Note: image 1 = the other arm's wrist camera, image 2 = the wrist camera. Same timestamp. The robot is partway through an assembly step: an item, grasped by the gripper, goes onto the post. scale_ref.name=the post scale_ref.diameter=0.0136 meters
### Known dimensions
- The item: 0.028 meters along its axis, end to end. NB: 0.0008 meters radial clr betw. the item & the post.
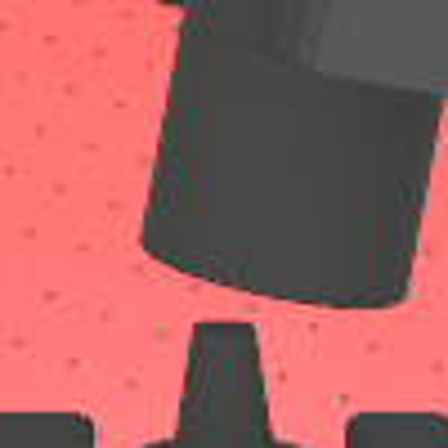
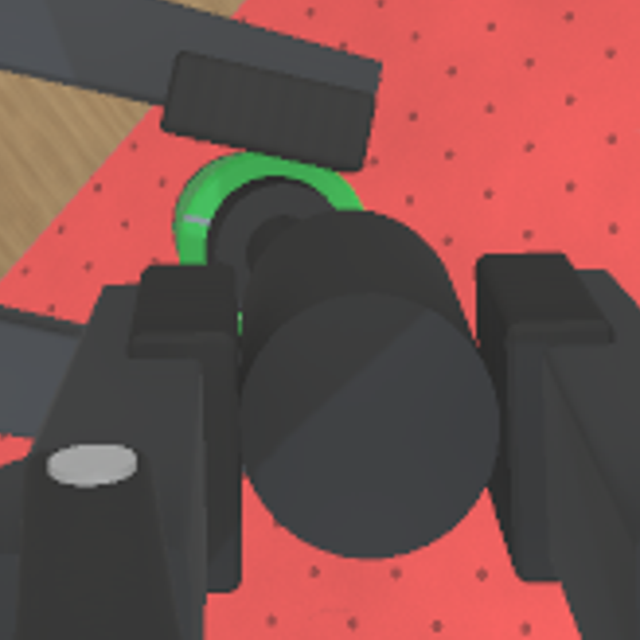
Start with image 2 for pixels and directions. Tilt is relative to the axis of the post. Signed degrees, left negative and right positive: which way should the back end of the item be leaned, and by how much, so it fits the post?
+3°
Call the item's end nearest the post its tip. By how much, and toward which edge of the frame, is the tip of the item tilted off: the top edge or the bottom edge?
10° toward the top edge
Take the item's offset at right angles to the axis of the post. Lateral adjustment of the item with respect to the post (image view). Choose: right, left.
Left
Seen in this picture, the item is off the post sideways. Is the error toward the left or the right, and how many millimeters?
Toward the right, 4.8 mm
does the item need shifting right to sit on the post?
no
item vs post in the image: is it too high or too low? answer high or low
low
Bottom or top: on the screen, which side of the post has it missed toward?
bottom
